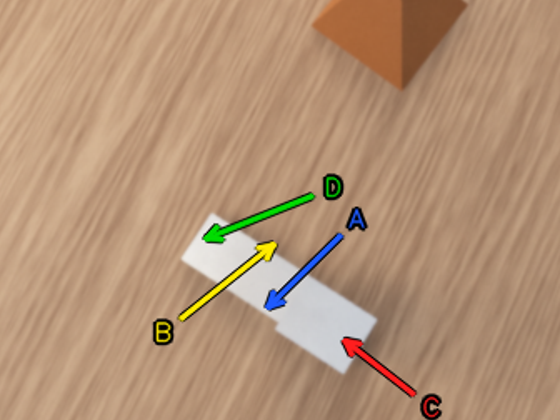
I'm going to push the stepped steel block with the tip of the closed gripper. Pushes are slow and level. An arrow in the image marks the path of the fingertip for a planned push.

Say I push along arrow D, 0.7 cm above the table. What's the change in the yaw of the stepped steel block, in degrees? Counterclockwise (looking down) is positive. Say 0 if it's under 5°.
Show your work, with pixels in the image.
The push goes from (311, 196) to (206, 238).
In the image, it goes mostly left.
The center of mass is at (302, 305).
The push's line passes above the center of mass.
Pushing left, above the center of mass, turns it counterclockwise.
Answer: 20
